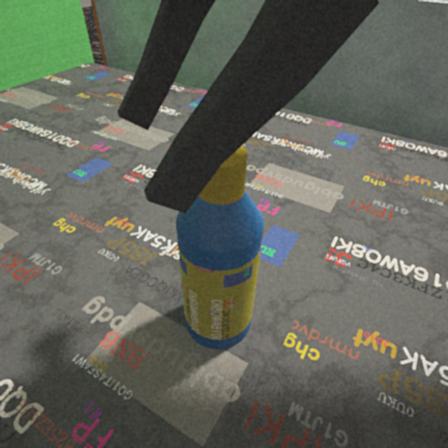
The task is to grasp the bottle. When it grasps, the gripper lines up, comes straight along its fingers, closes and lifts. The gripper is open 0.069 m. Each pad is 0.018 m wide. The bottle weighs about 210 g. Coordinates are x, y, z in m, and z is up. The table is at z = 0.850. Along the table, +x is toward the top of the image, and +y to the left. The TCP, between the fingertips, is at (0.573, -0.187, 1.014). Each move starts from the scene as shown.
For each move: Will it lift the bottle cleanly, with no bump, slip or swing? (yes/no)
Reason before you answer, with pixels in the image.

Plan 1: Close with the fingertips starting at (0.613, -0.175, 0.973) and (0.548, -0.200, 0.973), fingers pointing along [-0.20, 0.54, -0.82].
Open fingertips: (146, 178) and (173, 252)
Their height above the table: 0.123 m
Way in: clear.
The fingers overlap it by 0.047 m from their tips.
Width at the pads: 0.017 m
Once gripped, the pads press on it about 20° from head-on.
Weight: about 210 g
Center of mass: (219, 267)
The pads can hold that.
Answer: yes

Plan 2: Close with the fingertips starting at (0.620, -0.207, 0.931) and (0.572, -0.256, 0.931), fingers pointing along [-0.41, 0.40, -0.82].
Open fingertips: (199, 220) and (271, 271)
Their height above the table: 0.081 m
Way in: clear.
The fingers overlap it by 0.035 m from their tips.
Width at the pads: 0.053 m
Once gripped, the pads press on it about 10° from head-on.
Weight: about 210 g
Center of mass: (219, 267)
The pads can hold that.
Answer: yes
